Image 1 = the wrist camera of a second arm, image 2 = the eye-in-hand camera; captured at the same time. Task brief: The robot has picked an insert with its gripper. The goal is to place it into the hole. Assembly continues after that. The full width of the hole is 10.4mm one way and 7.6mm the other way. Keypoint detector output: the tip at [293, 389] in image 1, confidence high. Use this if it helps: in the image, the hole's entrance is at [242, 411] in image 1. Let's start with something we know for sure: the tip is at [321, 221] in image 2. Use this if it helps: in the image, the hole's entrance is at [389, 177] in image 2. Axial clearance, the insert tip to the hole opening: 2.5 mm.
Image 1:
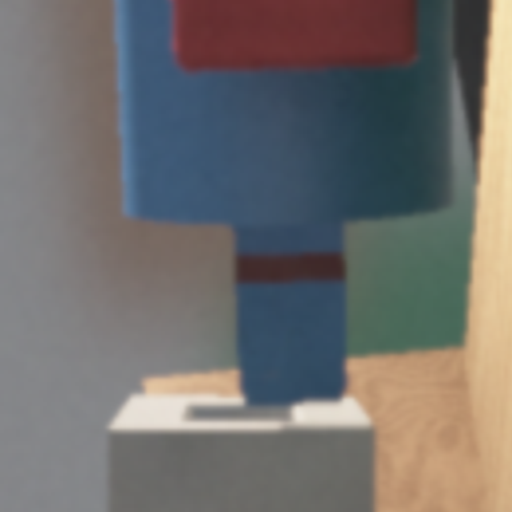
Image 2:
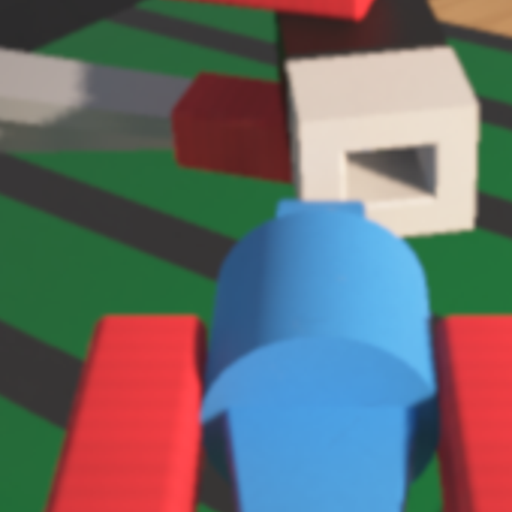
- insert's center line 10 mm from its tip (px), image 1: [289, 239]
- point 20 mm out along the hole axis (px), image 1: [243, 133]
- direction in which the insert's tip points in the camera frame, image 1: [0.03, 0.99, 0.15]
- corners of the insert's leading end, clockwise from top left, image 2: [284, 199], [359, 200], [358, 243], [284, 243]
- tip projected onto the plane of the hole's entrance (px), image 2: [318, 208]
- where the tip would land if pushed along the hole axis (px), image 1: [293, 426]
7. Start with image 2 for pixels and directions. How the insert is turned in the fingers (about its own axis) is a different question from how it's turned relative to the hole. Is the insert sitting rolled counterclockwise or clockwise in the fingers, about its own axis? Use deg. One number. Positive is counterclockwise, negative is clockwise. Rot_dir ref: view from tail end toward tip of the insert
0
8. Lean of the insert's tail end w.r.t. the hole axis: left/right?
left
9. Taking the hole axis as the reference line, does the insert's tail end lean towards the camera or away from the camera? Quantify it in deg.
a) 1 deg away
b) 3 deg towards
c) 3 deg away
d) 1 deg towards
b
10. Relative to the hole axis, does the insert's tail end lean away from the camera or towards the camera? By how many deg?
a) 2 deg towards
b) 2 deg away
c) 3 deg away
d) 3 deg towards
d
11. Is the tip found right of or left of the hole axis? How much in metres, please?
0.0088 m left
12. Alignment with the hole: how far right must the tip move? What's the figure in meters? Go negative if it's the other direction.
0.0088
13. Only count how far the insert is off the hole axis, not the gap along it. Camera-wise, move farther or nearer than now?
Nearer
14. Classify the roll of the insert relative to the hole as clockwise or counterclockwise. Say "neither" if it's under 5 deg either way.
neither
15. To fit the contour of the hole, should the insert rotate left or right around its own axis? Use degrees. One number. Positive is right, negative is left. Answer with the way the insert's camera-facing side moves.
-2
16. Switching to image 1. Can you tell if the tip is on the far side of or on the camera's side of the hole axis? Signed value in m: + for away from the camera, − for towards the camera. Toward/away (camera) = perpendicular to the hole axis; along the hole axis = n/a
-0.0083
